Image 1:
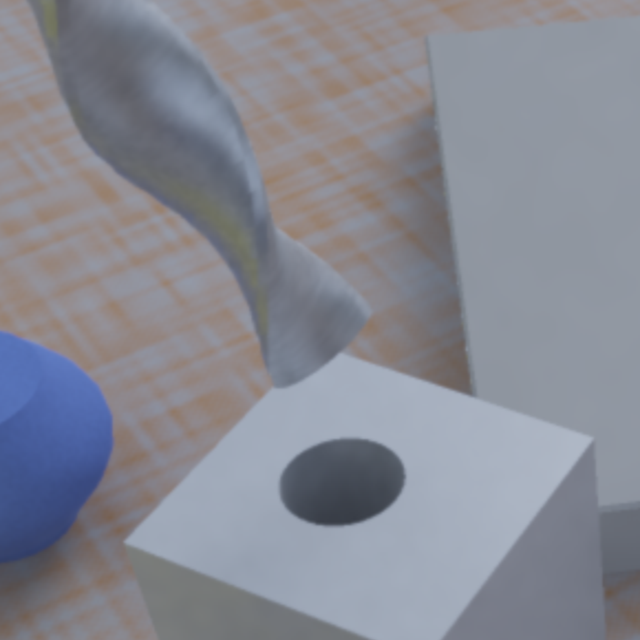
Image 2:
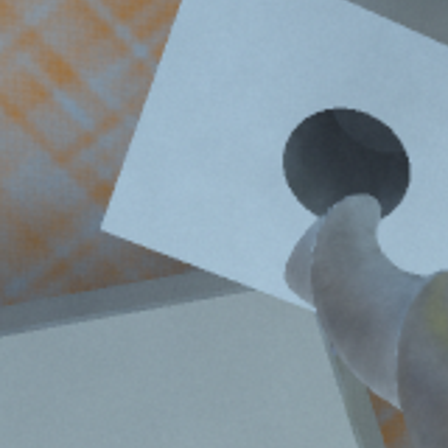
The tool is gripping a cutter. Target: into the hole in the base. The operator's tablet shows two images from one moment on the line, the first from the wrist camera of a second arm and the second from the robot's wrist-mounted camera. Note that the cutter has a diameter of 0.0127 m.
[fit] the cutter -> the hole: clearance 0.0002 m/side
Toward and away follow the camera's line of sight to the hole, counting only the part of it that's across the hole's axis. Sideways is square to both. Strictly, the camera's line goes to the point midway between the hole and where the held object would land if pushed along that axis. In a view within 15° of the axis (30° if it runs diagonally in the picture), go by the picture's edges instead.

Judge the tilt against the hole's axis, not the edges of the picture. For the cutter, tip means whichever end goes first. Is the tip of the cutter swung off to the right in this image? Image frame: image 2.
No.
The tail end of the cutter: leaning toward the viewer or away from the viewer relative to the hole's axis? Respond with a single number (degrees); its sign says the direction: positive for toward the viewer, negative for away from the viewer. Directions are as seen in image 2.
13.1
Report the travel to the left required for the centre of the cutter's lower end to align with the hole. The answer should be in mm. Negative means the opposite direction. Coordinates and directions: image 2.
2
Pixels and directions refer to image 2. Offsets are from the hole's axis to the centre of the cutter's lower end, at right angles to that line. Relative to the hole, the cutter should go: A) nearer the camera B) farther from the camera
A
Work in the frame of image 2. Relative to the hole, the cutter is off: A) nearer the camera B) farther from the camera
B
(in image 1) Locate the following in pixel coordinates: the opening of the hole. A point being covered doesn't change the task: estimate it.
(342, 481)
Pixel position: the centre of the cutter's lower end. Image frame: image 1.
(322, 346)
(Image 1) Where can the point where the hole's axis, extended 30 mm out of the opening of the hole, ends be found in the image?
(291, 244)
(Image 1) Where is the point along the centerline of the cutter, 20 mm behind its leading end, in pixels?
(211, 192)
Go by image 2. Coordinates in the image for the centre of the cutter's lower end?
(333, 243)
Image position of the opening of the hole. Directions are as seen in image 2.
(347, 167)
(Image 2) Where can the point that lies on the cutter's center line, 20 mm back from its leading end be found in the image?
(379, 293)
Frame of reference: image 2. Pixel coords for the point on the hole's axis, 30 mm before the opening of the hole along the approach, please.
(299, 249)
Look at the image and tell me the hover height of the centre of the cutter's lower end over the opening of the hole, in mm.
15
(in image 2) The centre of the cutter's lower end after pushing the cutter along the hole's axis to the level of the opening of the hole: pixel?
(353, 204)
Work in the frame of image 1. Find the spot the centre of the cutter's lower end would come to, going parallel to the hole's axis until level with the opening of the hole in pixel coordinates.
(345, 453)
